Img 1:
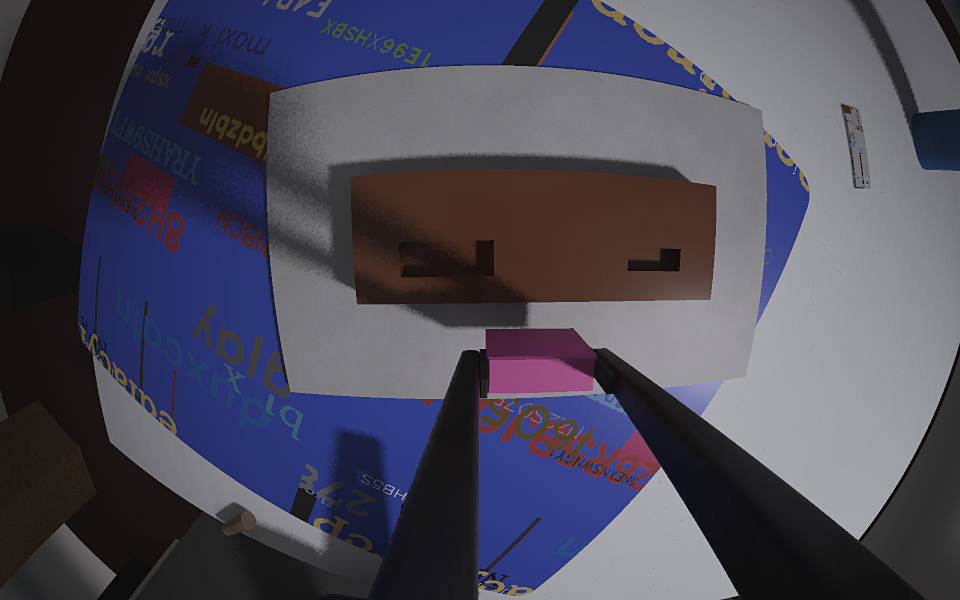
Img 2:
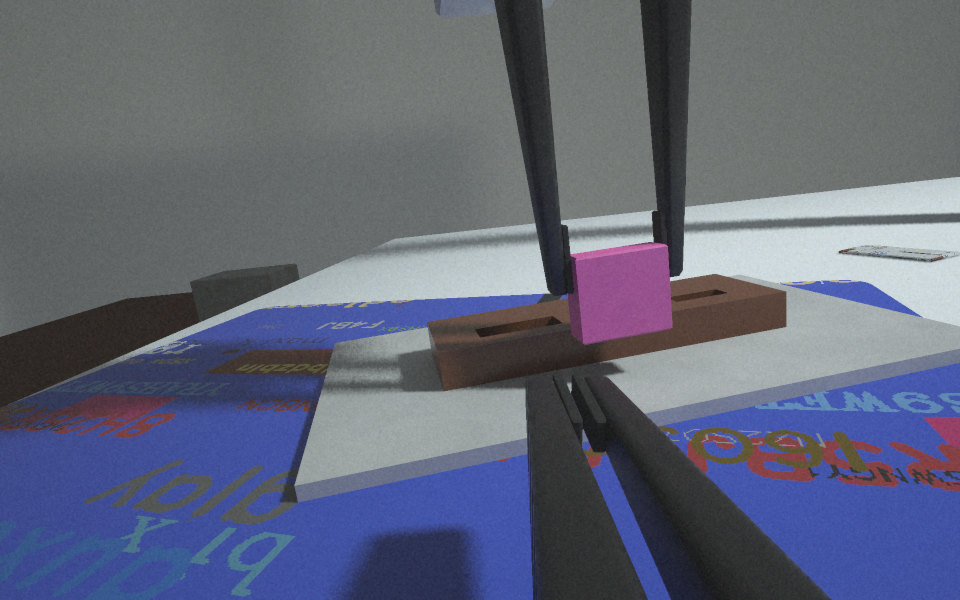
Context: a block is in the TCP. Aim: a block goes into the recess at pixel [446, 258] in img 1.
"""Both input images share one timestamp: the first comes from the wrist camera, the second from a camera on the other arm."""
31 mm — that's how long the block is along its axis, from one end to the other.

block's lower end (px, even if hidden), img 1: (529, 343)
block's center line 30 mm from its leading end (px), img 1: (542, 374)
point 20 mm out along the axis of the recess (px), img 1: (440, 266)
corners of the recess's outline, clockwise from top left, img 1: (398, 242), (493, 240), (494, 276), (400, 277)
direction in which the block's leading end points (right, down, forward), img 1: [0.00, -0.20, 0.98]
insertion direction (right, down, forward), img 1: [0.00, -0.22, 0.98]
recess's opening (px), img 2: (517, 326)
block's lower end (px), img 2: (621, 333)
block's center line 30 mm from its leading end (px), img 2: (614, 251)
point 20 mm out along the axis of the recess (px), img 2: (512, 279)
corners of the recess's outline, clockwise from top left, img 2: (474, 329), (552, 315), (562, 323), (480, 337)
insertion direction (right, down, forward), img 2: [0.12, 0.97, 0.22]
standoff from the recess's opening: 0.3 mm
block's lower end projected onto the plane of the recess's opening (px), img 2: (621, 334)
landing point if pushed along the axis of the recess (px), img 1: (529, 343)
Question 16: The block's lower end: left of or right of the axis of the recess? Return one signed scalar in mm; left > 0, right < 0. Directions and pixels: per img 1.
-31.0
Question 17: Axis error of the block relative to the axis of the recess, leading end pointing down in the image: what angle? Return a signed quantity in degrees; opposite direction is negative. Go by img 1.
+1.1
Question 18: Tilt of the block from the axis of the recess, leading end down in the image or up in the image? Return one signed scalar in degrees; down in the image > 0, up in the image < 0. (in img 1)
+1.1
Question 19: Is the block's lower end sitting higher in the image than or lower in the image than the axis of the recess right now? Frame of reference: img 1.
lower
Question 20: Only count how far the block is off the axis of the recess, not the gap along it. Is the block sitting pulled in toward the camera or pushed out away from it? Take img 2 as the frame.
Pulled in toward the camera, 21.4 mm.
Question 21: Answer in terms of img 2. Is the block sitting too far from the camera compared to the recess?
No
